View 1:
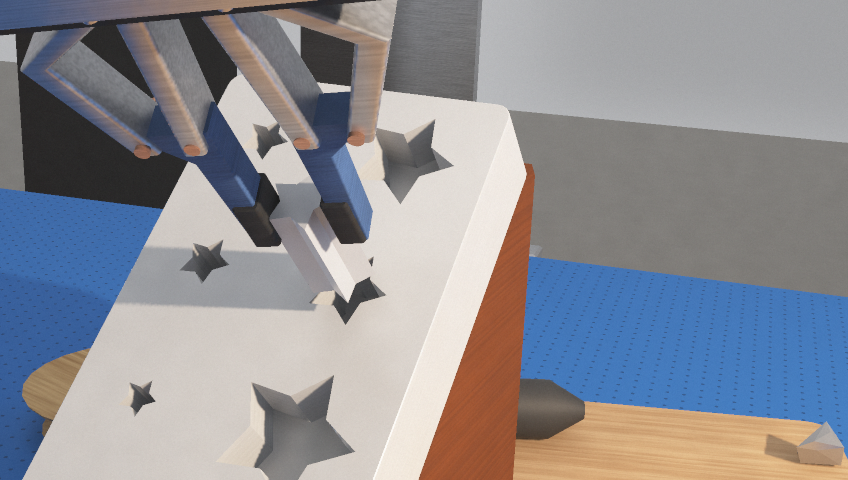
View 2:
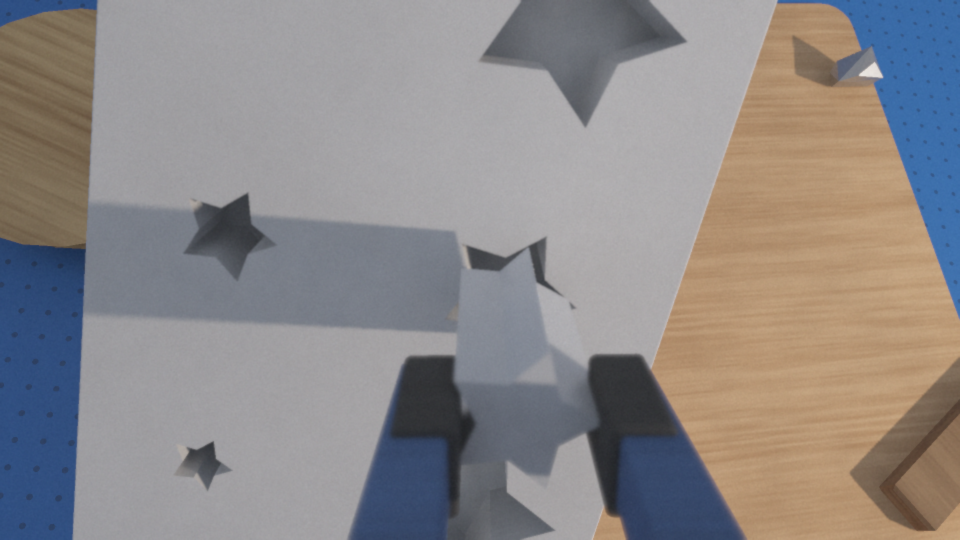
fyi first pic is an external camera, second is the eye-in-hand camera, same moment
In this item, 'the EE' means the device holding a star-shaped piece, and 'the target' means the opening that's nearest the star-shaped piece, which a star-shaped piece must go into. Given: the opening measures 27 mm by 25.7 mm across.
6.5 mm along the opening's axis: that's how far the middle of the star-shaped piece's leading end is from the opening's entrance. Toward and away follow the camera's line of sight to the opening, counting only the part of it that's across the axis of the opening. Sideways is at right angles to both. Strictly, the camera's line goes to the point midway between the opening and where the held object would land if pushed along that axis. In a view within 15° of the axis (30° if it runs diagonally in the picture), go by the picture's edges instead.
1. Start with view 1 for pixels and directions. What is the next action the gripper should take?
Roll the star-shaped piece 13° clockwise, as seen from its rear end. Shift the star-shaped piece 1.1 mm closer to the camera. Then guide it straight in.
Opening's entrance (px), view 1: x=348, y=287
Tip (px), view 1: x=342, y=274
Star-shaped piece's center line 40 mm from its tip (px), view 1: x=303, y=207
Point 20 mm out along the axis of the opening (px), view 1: x=330, y=256
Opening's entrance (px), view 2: x=508, y=293
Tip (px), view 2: x=509, y=300
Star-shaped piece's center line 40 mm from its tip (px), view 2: x=520, y=408
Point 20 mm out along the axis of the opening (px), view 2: x=513, y=336
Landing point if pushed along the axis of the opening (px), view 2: x=508, y=288
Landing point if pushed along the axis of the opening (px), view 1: x=348, y=284
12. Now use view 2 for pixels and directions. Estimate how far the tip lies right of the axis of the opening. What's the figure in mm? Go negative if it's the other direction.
0.0
